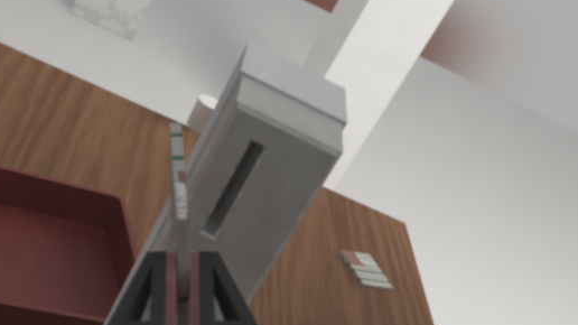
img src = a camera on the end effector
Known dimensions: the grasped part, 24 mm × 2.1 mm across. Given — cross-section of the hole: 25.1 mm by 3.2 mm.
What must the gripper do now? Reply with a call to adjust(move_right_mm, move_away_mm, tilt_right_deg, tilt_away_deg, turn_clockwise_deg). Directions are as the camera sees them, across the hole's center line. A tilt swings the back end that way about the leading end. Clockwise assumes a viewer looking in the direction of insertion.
adjust(12.3, 7.9, -12, -4, 24)
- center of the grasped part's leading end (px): (175, 175)
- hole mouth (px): (231, 191)
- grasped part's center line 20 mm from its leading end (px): (180, 234)
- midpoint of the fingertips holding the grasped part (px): (182, 261)
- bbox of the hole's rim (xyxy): [201, 141, 264, 237]
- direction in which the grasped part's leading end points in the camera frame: [-0.05, -0.59, 0.81]
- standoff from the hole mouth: 15.1 mm
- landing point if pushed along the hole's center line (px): (186, 144)
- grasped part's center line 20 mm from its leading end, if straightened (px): (158, 224)
